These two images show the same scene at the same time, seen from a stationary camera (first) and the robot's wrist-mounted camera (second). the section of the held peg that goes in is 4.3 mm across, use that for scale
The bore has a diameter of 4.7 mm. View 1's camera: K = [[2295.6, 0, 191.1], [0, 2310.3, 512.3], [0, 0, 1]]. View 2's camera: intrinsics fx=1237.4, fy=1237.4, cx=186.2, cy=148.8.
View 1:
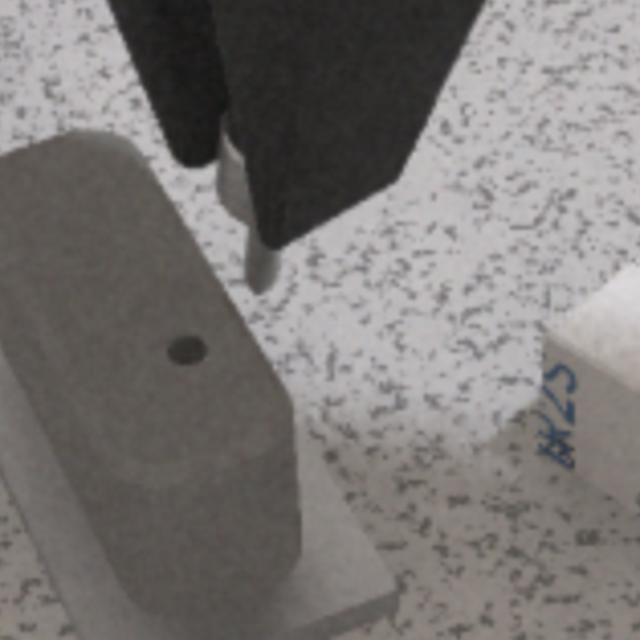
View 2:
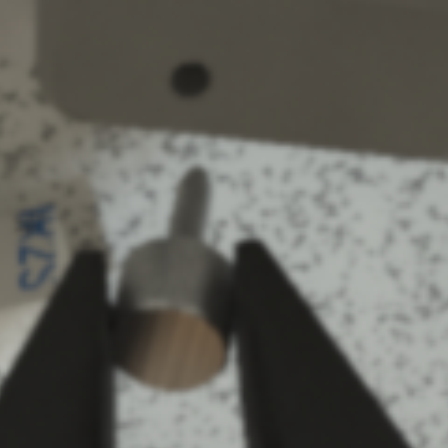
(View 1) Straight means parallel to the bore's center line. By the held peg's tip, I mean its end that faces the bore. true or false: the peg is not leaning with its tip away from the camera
false

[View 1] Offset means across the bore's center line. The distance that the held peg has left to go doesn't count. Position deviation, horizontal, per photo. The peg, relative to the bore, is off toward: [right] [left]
Right

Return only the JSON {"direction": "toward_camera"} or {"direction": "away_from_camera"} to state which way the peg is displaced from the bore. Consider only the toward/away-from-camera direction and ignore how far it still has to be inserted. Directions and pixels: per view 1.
{"direction": "away_from_camera"}

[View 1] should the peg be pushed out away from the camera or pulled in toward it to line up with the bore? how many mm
pulled in toward the camera, 6 mm

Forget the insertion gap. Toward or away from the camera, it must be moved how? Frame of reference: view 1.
Toward the camera

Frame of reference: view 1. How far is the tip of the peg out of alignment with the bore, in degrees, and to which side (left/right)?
6.5 degrees, left

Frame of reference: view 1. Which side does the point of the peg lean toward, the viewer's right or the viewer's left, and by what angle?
The viewer's left, 6.5°

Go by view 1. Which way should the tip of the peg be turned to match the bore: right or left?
Right
